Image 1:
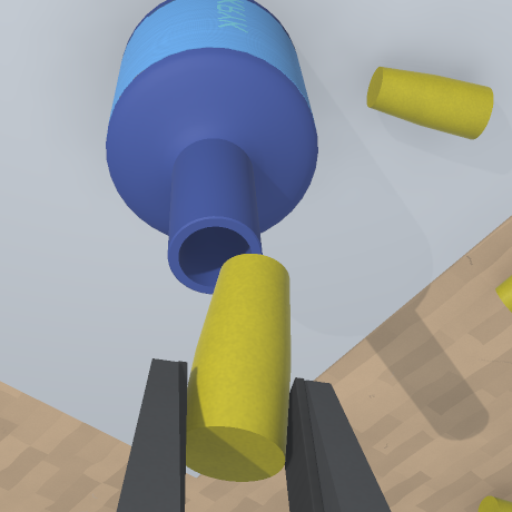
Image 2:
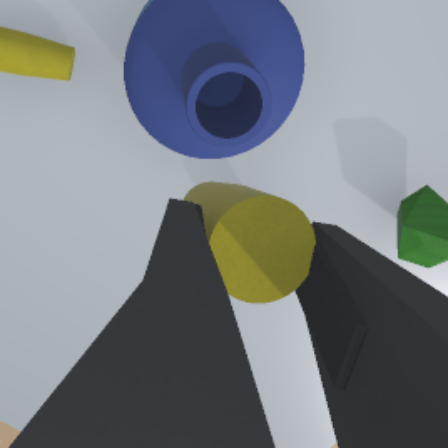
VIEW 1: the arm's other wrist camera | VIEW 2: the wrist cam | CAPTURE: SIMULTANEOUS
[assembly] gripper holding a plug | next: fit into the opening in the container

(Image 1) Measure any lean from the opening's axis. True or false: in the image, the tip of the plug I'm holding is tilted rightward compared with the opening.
True

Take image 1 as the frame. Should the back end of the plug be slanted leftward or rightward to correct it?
It should be slanted rightward.

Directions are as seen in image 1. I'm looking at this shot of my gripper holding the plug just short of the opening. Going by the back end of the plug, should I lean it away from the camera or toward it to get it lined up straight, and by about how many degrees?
Toward the camera, 12°

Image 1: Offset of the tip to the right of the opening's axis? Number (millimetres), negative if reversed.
8.6

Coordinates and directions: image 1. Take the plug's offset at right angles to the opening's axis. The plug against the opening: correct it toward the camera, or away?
away
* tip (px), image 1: [254, 277]
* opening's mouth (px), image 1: [215, 257]
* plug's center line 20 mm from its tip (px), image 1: [243, 356]
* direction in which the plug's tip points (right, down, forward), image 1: [0.12, -0.77, 0.62]
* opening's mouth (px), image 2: [228, 106]
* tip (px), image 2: [209, 211]
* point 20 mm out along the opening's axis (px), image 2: [237, 123]
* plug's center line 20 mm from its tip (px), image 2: [231, 227]
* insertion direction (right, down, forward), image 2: [0.03, -0.42, 0.91]
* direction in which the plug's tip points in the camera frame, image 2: [-0.12, -0.20, 0.97]
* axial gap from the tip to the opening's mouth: 32.8 mm
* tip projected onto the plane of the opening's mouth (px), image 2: [201, 168]
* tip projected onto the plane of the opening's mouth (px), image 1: [247, 195]

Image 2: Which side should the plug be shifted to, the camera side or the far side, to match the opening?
The camera side, 15.0 mm.

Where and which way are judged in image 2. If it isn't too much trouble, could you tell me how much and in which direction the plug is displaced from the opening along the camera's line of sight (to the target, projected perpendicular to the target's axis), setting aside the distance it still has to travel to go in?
15.0 mm away from the camera
